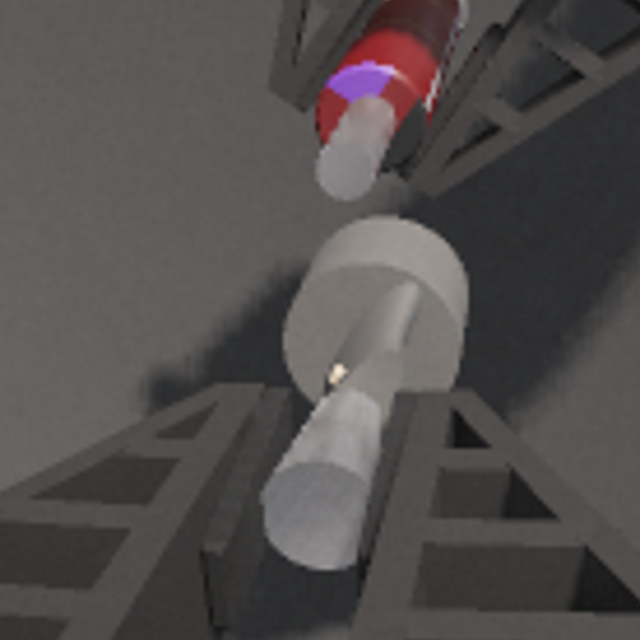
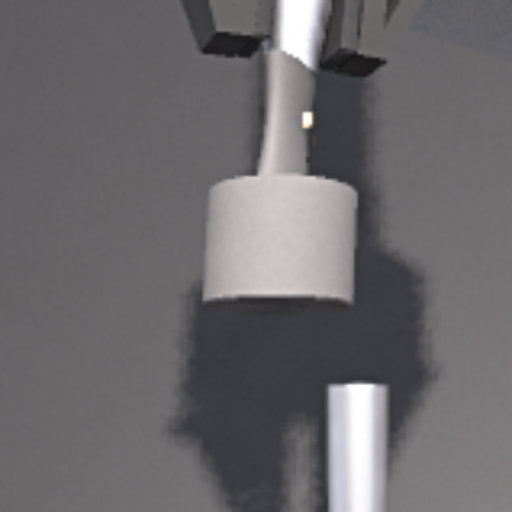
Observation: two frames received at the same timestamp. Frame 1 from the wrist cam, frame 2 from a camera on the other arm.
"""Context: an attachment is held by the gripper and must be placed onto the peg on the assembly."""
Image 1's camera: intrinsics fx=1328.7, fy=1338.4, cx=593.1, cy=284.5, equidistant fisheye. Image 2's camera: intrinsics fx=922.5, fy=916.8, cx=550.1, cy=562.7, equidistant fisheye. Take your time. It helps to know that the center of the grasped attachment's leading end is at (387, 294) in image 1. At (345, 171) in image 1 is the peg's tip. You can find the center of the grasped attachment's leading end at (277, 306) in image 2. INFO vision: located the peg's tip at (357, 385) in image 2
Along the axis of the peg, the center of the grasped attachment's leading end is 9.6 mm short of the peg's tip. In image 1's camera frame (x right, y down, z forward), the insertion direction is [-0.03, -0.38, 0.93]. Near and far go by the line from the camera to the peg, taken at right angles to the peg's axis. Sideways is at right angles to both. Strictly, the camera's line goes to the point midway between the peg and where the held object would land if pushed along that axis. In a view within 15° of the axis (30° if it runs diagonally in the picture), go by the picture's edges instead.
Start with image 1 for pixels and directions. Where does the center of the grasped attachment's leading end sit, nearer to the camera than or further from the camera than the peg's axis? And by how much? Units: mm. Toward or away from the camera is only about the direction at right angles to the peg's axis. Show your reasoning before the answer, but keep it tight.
Image 1: leading end at (387, 294), peg at (345, 171)
Image 2: leading end at (277, 306), peg at (357, 385)
Let g be the gap along the axis, d the offset away from image 1's camera, and s the offset to the right in image 1
s ≈ 8.9 mm
In image 1 it looks 9.6 mm out along the axis: 0.33 g + 0.94 d - 0.09 s = 9.6
In image 2 it looks 9.3 mm out along the axis: 1.0 g - 0.04 d = 9.3
Solving: g = 9.6 mm, d = 7.7 mm
Final answer: Further, 7.7 mm

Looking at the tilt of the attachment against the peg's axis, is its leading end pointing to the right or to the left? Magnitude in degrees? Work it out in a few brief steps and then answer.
Leading end at (387, 294)
30 mm back along its center line: (346, 429)
If it were straight, that would be at (348, 430)
The difference has a component of 2.7 px to the left
At about 11.79 px/mm, that's 2.7 / 11.79 = 0.2 mm
Its tail end leans asin(0.2 / 30) = 0° that way
Final answer: 0°

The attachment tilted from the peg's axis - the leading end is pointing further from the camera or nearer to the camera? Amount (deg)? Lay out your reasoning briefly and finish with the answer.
Leading end at (387, 294)
30 mm back along its center line: (346, 429)
If it were straight, that would be at (348, 430)
The difference has a component of 0.7 px nearer to the camera
At about 10.32 px/mm, that's 0.7 / 10.32 = 0.1 mm
Its tail end leans asin(0.1 / 30) = 0° that way
Final answer: 0°
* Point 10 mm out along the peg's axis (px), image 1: (331, 200)
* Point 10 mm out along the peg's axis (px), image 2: (359, 293)
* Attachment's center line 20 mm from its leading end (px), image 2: (286, 140)
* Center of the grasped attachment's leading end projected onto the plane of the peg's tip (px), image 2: (276, 389)
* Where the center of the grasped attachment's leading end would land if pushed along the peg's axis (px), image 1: (397, 261)

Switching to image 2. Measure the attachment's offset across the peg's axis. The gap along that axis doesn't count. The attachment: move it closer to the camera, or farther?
Closer

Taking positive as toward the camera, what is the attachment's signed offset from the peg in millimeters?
-7.6 mm
